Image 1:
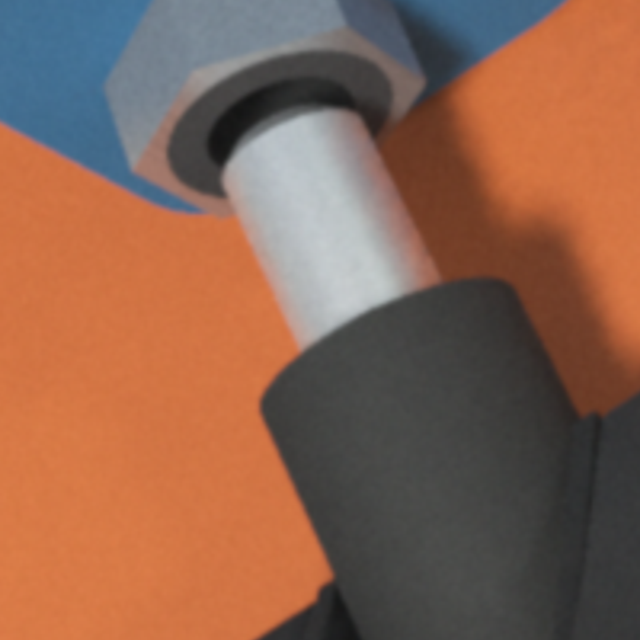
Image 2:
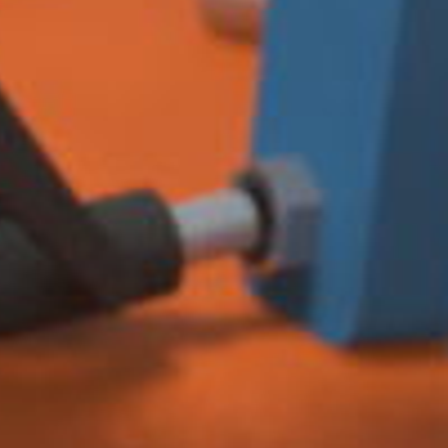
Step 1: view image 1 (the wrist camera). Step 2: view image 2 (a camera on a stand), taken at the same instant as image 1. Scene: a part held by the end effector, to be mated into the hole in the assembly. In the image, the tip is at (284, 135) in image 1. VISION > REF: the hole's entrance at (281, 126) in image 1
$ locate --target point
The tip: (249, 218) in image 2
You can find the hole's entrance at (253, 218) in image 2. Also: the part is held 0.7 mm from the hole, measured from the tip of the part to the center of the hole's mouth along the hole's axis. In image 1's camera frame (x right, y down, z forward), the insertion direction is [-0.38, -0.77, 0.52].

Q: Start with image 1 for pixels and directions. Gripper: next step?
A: Tilt the part's rear end 4 deg left and 9 deg towards the camera, pivoting on its tip. Then slide it straight in.
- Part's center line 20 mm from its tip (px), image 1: (437, 453)
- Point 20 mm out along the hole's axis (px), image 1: (399, 432)
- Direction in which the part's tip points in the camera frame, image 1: [-0.45, -0.81, 0.37]
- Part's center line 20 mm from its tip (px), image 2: (116, 251)
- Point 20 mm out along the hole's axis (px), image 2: (121, 226)
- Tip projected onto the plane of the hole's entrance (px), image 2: (253, 218)
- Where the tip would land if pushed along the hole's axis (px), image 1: (280, 125)
